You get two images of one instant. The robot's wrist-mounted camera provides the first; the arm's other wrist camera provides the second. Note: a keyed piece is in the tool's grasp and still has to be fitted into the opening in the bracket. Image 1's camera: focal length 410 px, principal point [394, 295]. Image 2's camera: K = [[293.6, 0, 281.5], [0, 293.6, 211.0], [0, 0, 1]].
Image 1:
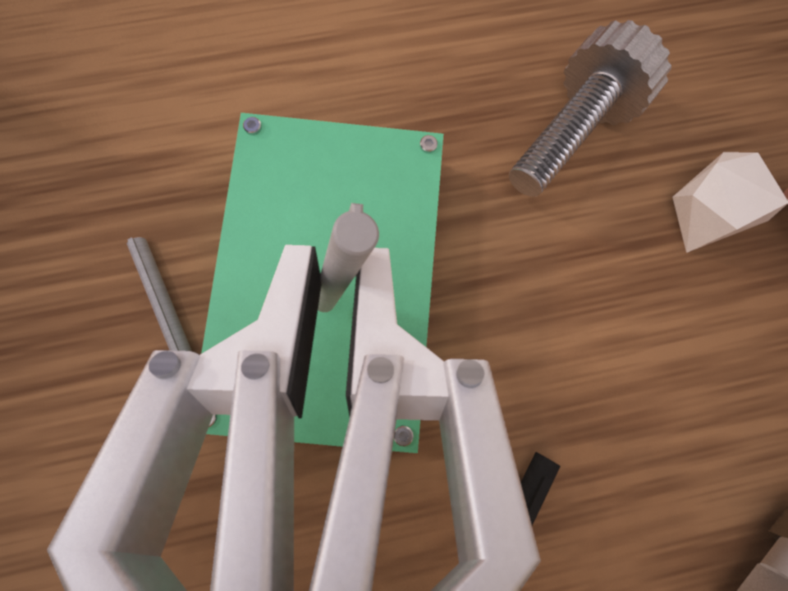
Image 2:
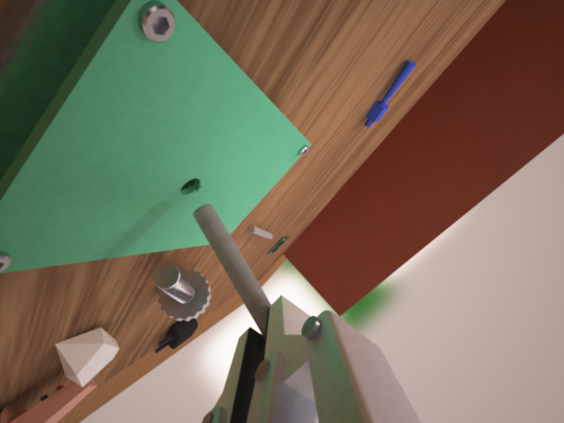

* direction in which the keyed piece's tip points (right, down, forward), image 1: [-0.23, 0.16, 0.96]
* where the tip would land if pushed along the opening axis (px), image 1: [328, 306]
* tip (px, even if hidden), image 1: [324, 301]
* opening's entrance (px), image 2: [190, 187]
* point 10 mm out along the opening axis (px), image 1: [326, 288]
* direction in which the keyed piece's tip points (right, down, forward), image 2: [-0.53, -0.83, 0.18]
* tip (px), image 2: [202, 209]
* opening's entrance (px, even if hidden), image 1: [330, 293]
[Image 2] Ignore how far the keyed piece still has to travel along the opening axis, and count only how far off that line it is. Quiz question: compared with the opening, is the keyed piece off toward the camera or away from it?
Toward it
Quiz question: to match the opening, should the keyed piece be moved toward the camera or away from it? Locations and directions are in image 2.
Away from it
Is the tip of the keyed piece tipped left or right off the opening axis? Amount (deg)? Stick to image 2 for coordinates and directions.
right, 10 degrees
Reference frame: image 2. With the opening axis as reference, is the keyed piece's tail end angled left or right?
left
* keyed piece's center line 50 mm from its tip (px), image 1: [339, 269]
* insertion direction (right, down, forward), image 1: [-0.03, 0.15, 0.99]
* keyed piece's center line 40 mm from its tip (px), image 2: [262, 312]
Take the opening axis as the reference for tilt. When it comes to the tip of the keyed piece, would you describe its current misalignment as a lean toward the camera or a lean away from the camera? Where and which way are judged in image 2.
Toward
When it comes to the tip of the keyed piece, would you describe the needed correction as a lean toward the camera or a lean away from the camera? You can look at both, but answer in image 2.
Away
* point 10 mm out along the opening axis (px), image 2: [207, 206]
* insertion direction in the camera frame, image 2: [-0.67, -0.70, 0.25]
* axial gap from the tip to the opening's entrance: 12 mm
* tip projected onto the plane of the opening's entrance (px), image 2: [182, 186]
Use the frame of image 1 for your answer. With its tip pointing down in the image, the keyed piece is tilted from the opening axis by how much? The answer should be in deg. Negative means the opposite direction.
1
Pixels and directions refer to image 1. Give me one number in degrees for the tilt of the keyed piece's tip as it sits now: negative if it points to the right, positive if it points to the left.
+11°
